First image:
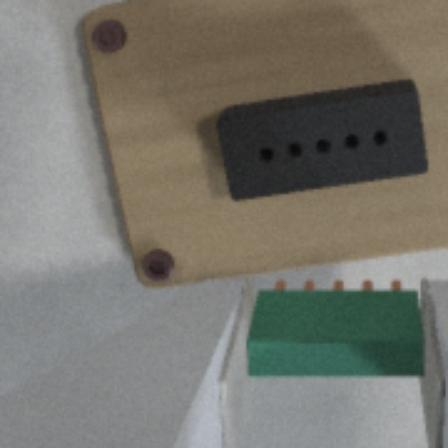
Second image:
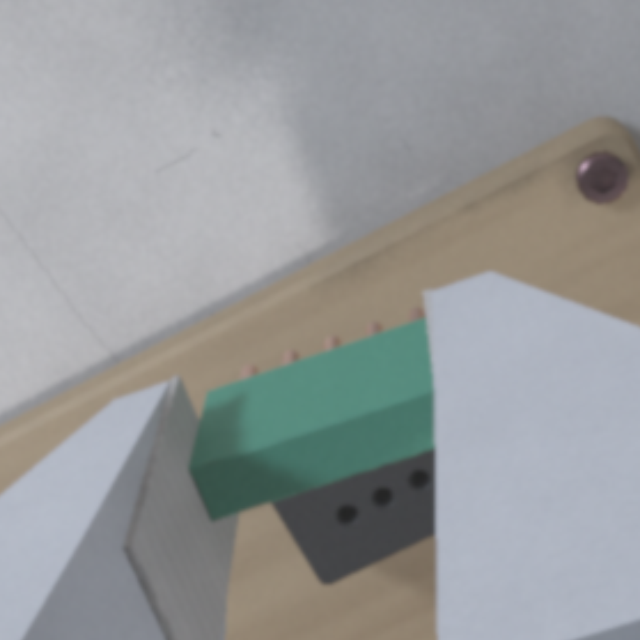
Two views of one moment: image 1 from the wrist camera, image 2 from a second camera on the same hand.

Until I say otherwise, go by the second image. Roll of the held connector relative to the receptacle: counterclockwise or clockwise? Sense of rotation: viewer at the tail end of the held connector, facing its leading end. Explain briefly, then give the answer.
Across its leading end, its midline runs from (242, 374) to (424, 312)
Matched to the receptacle, that would run from (248, 387) to (418, 300)
So it's rolled about 8° clockwise
So: clockwise
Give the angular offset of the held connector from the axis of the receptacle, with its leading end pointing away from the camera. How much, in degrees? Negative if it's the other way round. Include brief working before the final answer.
Leading end at (332, 344)
20 mm back along its center line: (328, 414)
If it were straight, that would be at (328, 414)
The difference has a component of 0.0 px toward the camera
At about 9.04 px/mm, that's 0.0 / 9.04 = 0.0 mm
Its tail end leans asin(0.0 / 20) = 0° that way
So: 0
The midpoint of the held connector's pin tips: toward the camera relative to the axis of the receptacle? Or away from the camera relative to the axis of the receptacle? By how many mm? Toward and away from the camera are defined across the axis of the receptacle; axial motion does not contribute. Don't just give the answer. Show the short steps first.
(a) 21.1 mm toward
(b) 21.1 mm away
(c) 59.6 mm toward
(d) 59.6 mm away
The second image: leading end at (332, 344), receptacle at (420, 480)
The first image: leading end at (338, 285), receptacle at (322, 146)
Let g be the gap along the axis, d the offset away from the second image's camera, and s the offset to the right in the second image
s ≈ -10.1 mm
In the second image it looks -16.1 mm out along the axis: 0.44 g + 0.9 d + 0.05 s = -16.1
In the first image it looks 23.8 mm out along the axis: 0.24 g - 0.95 d - 0.19 s = 23.8
Solving: g = 7.7 mm, d = -21.1 mm
So: a
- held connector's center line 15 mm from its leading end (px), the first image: (337, 319)
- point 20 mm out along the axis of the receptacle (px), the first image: (318, 176)
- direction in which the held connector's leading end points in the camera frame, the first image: [0.00, -0.37, 0.93]
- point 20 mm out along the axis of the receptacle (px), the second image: (426, 559)
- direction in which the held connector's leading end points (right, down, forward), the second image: [0.00, -0.35, 0.94]
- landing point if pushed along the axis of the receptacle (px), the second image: (333, 320)
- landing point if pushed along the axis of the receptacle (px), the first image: (339, 269)
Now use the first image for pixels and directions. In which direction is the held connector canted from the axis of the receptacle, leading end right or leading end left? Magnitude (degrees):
0°
